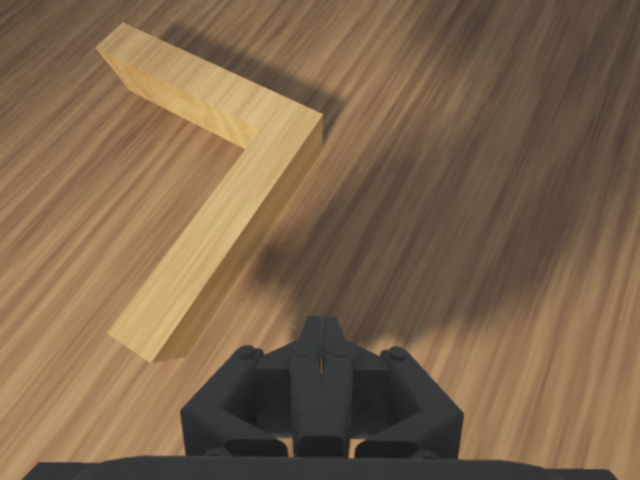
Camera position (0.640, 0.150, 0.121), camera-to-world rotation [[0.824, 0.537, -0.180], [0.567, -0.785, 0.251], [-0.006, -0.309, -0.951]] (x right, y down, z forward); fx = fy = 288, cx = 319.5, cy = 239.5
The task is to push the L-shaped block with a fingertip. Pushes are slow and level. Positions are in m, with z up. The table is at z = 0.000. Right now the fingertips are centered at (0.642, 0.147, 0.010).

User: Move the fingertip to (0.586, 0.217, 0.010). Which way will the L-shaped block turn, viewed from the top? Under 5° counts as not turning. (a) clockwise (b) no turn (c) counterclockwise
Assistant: c
